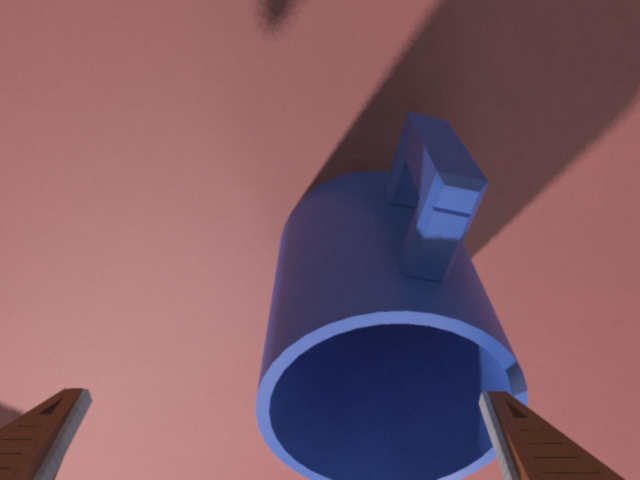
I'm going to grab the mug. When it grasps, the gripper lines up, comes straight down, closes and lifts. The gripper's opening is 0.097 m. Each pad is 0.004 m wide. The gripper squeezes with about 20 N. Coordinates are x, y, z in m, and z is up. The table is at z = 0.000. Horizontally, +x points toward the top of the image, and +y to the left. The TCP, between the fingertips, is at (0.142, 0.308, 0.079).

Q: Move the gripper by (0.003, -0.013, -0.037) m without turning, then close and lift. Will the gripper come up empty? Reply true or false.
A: false

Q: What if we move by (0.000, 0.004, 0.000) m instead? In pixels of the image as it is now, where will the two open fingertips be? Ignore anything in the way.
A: (75, 395) and (463, 397)

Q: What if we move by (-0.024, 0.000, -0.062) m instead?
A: (172, 309) and (425, 311)
